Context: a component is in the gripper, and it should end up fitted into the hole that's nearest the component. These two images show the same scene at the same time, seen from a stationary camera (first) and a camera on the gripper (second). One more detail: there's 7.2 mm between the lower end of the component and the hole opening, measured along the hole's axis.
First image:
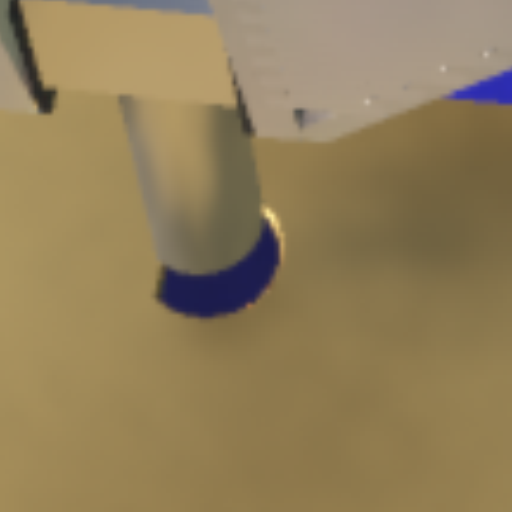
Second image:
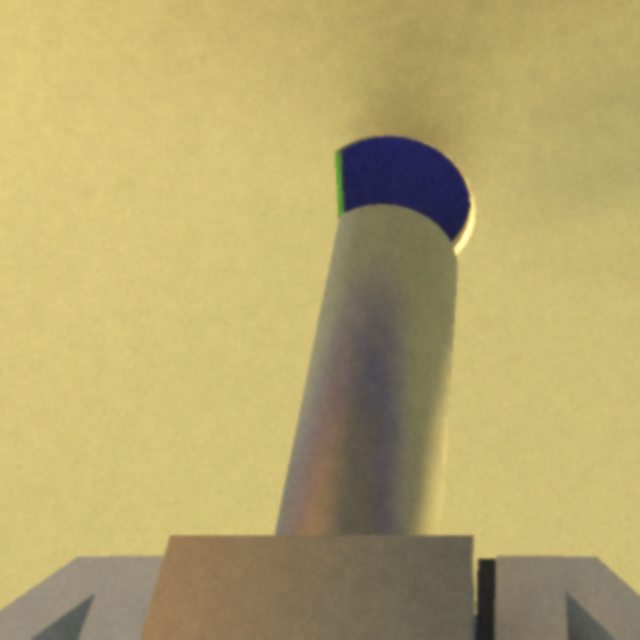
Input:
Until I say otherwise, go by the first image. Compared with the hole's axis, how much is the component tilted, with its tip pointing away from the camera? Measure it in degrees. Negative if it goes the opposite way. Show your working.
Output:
Tip at (201, 217)
30 mm back along its center line: (162, 34)
If it were straight, that would be at (163, 34)
The difference has a component of 0.1 px further from the camera
At about 11.73 px/mm, that's 0.1 / 11.73 = 0.0 mm
Its back end leans asin(0.0 / 30) = 0° that way
So: 0
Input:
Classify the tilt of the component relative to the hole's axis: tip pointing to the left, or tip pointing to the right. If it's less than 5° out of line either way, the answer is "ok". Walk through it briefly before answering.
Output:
Tip at (201, 217)
30 mm back along its center line: (162, 34)
If it were straight, that would be at (163, 34)
The difference has a component of 0.4 px to the left
At about 13.67 px/mm, that's 0.4 / 13.67 = 0.0 mm
Its back end leans asin(0.0 / 30) = 0° that way
So: ok
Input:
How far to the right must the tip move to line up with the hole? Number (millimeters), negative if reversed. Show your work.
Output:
Tip at (201, 217), hole at (210, 252)
Gap along the axis ≈ 7.2 mm
Pushed straight in, it lands at (209, 256)
Its miss has a component of 1.6 px to the left
Scale that way ≈ 12.13 px/mm
Offset = 1.6 / 12.13 = 0.1 mm
So: 0.1
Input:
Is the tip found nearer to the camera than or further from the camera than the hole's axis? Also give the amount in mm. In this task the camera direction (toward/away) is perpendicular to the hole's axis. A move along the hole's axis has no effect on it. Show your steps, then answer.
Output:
The first image: tip at (201, 217), hole at (210, 252)
The second image: tip at (384, 268), hole at (391, 208)
Let g be the gap along the axis, d the offset away from the first image's camera, and s the offset to the right in the first image
s ≈ -0.1 mm
In the first image it looks 2.9 mm out along the axis: 0.45 g + 0.89 d = 2.9
In the second image it looks 4.1 mm out along the axis: 0.52 g - 0.75 d - 0.42 s = 4.1
Solving: g = 7.2 mm, d = -0.4 mm
So: 0.4 mm nearer
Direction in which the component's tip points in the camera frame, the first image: [0.02, 0.53, 0.85]
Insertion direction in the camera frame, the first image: [0.02, 0.53, 0.85]
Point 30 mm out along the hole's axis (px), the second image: (350, 492)
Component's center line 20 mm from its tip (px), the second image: (355, 465)
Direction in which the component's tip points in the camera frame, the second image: [0.00, -0.39, 0.92]
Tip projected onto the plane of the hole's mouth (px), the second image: (392, 213)
